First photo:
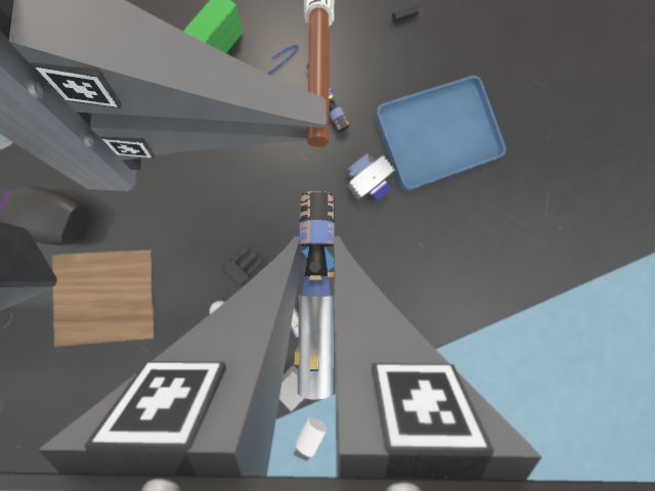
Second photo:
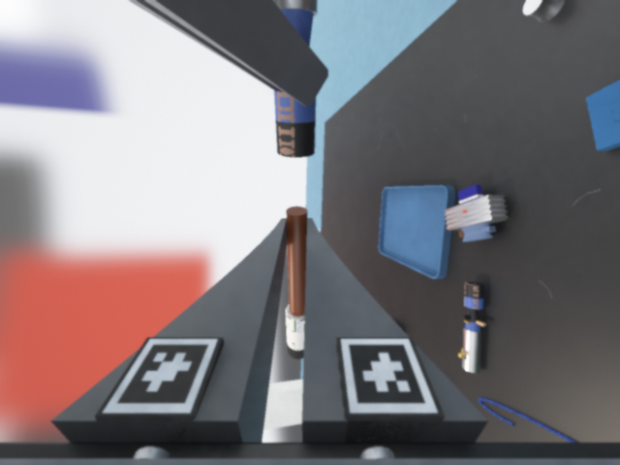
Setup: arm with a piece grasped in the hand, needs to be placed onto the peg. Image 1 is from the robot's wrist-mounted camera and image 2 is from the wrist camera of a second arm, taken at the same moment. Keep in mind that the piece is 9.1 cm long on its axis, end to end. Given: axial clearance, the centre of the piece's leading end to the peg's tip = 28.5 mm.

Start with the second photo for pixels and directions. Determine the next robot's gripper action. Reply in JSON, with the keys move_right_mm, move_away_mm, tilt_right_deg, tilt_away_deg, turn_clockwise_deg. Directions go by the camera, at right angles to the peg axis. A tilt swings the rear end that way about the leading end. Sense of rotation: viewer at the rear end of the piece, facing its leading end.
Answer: {"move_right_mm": 0.0, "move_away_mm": 0.0, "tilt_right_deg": 0, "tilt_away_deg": 0, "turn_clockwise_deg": 0}

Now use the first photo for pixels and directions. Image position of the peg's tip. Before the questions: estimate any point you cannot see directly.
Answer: (317, 141)

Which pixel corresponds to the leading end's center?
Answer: (317, 196)

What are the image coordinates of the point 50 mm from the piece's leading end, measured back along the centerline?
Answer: (316, 299)

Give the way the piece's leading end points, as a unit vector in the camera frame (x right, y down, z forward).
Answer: [0.01, -0.99, 0.13]

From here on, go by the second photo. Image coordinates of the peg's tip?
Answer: (296, 210)

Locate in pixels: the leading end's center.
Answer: (295, 153)

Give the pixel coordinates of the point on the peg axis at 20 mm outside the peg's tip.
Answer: (296, 171)

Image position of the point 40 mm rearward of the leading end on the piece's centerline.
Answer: (294, 42)

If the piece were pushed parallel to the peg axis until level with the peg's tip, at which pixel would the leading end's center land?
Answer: (296, 210)

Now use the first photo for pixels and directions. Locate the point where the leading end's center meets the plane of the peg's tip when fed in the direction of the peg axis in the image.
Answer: (317, 141)
